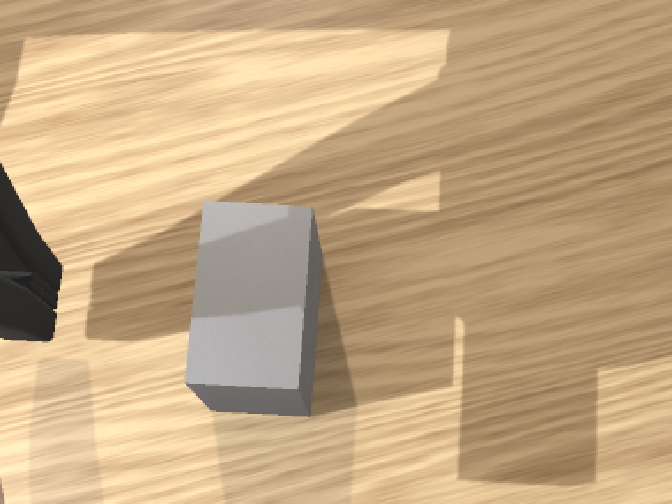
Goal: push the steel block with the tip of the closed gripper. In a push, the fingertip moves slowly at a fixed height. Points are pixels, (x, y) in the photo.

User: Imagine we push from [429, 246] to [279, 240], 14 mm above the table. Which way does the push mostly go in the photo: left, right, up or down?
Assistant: left

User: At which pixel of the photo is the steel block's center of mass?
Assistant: [259, 314]

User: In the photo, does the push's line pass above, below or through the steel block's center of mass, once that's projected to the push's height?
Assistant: Above it

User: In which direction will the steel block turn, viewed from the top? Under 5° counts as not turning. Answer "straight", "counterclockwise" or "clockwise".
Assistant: counterclockwise
